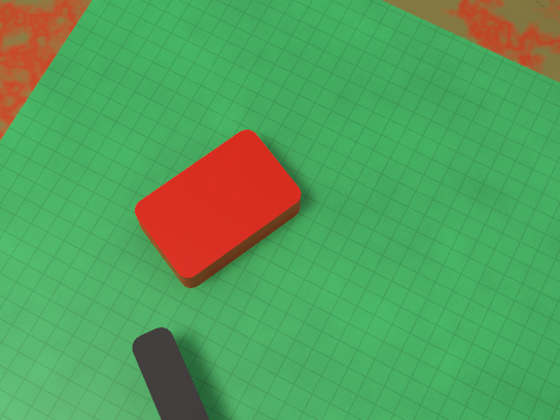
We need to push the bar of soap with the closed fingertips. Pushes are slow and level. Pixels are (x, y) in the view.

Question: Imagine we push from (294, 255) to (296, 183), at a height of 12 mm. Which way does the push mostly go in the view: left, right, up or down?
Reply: up

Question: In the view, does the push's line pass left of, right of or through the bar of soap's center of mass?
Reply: Right of it

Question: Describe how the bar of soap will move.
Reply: It slides, and turns counterclockwise by about 25° (seen from above).
